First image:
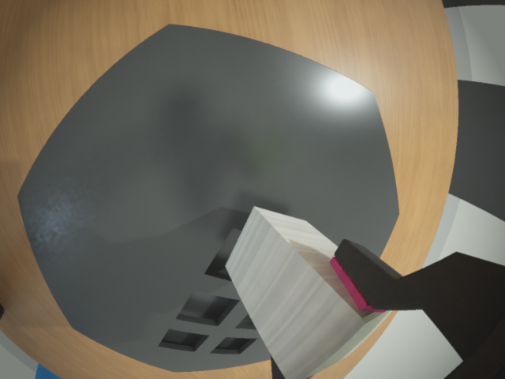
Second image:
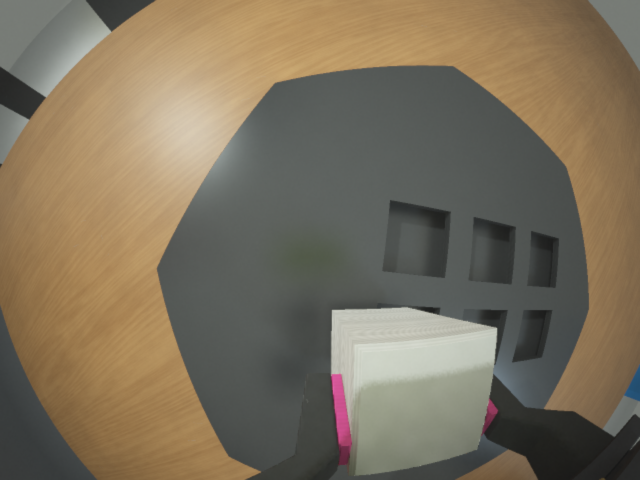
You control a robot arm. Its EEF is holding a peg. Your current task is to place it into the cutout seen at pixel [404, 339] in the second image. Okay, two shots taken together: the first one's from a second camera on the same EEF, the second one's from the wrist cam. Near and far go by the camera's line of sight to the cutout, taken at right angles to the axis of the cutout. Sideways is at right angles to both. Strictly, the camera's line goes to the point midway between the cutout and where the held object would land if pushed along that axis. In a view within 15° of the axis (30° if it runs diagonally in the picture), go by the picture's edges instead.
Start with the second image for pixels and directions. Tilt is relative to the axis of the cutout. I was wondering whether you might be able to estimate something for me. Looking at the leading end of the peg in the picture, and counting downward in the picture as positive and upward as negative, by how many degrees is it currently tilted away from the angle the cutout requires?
+5.6°
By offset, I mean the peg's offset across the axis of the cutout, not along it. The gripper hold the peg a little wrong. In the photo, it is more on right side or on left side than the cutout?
Left side
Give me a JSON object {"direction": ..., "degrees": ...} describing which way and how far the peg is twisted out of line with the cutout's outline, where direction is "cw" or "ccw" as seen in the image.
{"direction": "ccw", "degrees": 7.3}
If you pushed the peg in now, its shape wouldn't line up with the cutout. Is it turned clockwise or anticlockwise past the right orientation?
It's turned anticlockwise past it.
